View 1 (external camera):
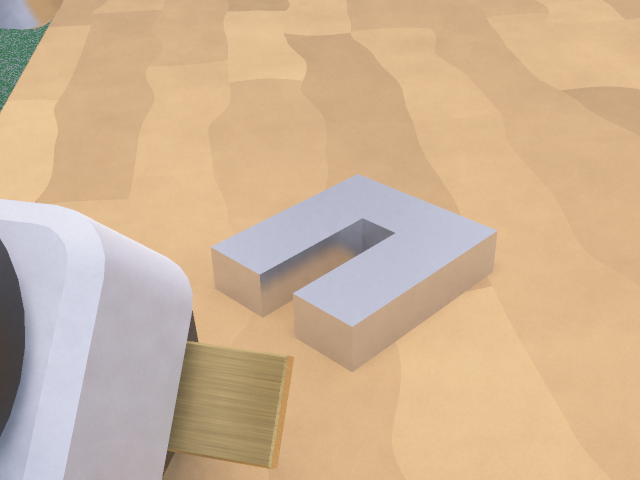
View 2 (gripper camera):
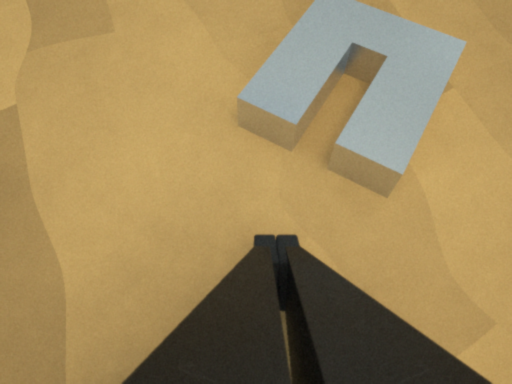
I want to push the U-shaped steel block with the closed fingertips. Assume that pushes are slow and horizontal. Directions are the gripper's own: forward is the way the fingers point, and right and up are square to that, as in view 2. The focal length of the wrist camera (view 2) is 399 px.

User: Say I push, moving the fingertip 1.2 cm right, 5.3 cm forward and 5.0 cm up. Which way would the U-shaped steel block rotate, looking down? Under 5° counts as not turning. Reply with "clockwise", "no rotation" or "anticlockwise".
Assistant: clockwise

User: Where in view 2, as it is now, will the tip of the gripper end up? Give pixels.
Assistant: [298, 100]

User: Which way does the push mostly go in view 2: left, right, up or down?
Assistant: up

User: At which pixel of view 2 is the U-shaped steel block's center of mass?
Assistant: [355, 80]

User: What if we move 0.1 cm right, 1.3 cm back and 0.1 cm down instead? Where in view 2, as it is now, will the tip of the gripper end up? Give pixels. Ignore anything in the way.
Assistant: [280, 279]

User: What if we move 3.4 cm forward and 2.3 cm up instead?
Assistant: [272, 168]

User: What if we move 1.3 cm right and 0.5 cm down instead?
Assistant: [309, 269]
